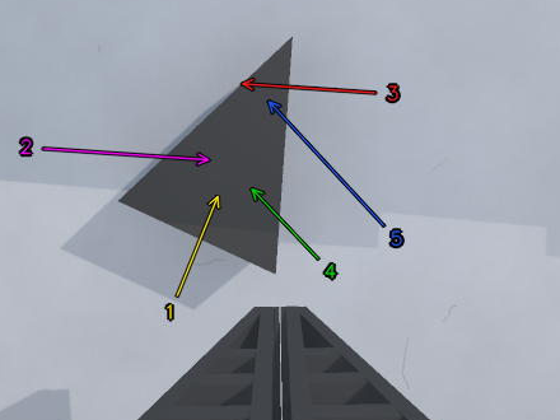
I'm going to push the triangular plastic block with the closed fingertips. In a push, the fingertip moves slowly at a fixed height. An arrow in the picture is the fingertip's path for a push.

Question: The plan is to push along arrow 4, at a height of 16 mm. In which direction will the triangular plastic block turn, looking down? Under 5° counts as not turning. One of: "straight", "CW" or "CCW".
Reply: CW
